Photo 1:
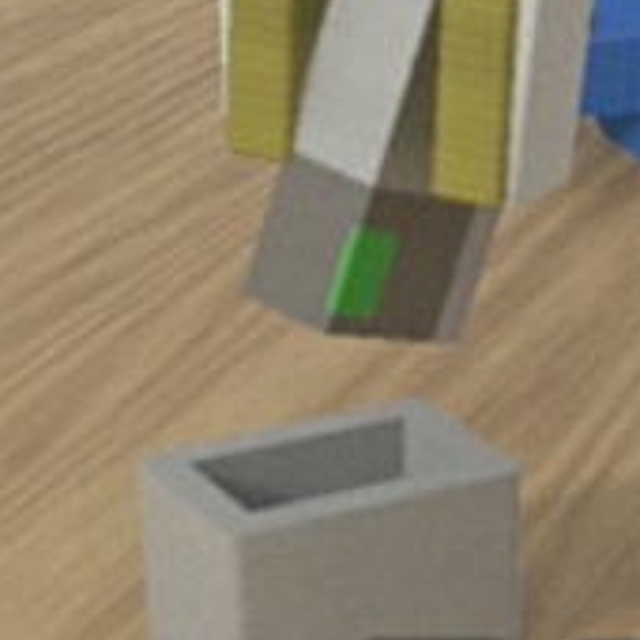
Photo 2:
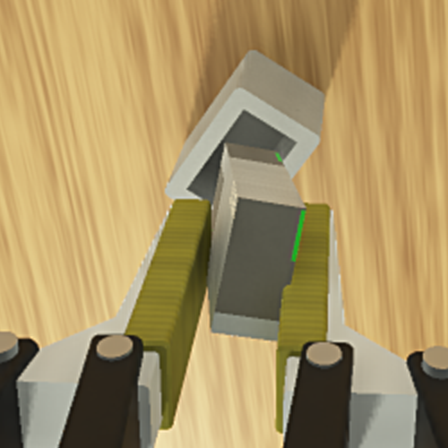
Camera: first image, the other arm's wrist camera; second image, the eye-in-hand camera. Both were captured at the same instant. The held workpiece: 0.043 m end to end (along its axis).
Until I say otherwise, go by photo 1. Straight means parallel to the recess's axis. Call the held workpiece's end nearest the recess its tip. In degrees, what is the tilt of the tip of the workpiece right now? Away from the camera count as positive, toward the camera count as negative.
-10°

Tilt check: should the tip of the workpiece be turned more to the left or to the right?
right

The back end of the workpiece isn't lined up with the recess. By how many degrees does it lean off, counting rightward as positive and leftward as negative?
+19°

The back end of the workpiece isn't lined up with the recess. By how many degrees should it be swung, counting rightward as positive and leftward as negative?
-19°

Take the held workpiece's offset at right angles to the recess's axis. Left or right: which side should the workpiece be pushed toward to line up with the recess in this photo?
left

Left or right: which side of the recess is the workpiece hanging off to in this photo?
right

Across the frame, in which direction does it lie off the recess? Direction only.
right
